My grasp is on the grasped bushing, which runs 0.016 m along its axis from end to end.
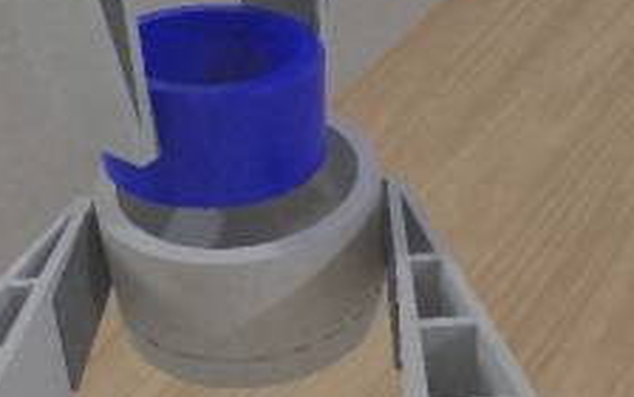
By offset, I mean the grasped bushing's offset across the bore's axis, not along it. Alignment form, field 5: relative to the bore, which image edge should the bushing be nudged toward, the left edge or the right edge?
Right edge
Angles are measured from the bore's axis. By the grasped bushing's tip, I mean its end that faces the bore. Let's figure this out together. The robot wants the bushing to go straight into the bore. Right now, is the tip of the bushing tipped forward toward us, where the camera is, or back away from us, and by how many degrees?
Forward toward us, 4.2 degrees.
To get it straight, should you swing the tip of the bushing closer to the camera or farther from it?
farther
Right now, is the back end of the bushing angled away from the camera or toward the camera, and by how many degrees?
Away from the camera, 4.2 degrees
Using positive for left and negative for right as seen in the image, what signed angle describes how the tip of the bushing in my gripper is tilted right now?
4.5°
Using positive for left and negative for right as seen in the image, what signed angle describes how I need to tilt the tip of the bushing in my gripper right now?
-4.5°
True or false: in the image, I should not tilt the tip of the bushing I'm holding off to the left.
True
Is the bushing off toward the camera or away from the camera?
away from the camera
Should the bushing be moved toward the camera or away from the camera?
toward the camera
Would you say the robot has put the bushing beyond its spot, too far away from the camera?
Yes
